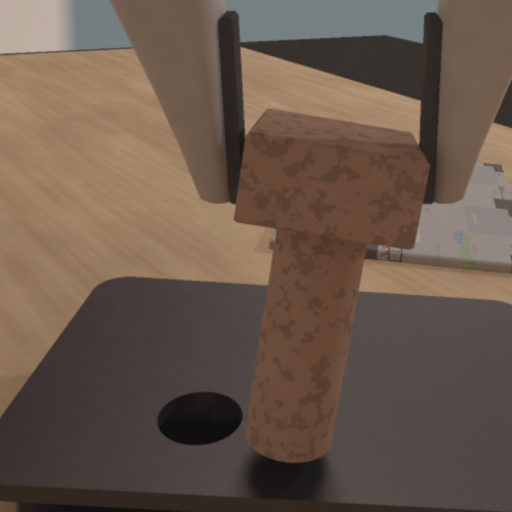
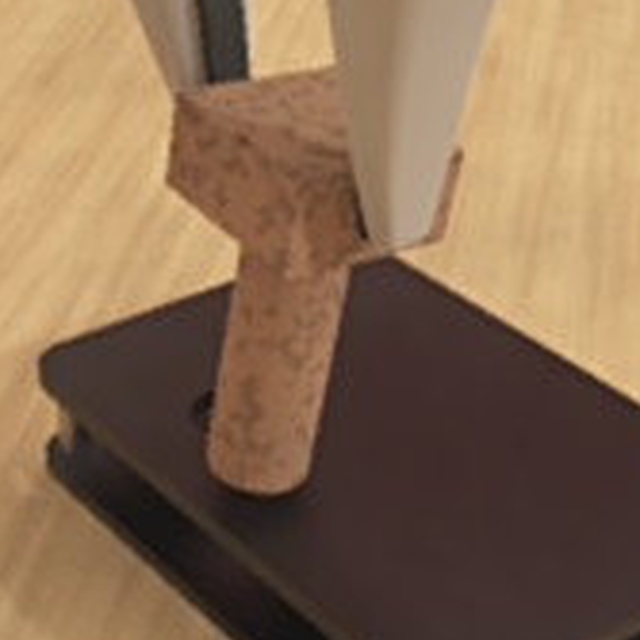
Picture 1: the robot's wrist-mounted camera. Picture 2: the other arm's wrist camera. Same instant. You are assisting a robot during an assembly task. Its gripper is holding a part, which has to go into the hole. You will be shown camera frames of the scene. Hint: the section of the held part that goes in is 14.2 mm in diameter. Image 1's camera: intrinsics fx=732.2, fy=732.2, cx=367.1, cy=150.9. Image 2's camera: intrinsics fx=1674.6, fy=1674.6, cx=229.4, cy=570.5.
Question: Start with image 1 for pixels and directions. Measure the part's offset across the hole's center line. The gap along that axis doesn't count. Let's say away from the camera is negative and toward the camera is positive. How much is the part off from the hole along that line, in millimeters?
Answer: +10 mm
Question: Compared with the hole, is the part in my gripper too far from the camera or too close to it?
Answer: It's too close to the camera.
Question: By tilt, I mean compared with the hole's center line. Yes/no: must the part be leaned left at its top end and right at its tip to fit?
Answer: yes
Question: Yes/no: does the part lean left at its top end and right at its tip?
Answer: no
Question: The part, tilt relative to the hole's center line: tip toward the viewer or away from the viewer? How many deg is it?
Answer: Toward, 6 degrees
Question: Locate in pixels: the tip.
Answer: (288,435)
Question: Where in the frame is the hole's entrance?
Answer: (200,417)
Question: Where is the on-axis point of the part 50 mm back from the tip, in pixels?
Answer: (338,137)
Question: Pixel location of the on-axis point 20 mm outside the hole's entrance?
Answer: (202,315)
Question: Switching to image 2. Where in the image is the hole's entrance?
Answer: (237,412)
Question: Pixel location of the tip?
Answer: (257,461)
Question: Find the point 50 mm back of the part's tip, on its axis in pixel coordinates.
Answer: (319,126)
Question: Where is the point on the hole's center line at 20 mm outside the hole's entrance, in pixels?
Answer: (237,293)
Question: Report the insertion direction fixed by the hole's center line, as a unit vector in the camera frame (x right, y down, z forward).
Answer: [0.01, 0.78, 0.63]
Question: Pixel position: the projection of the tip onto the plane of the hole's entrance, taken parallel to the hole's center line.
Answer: (257,482)
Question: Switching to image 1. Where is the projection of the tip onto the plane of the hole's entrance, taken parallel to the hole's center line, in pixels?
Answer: (287,454)
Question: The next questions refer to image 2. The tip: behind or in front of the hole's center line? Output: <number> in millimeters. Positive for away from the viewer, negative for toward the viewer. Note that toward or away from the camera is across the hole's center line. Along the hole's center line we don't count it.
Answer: -18
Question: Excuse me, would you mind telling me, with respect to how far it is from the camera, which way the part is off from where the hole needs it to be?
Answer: Too near the camera
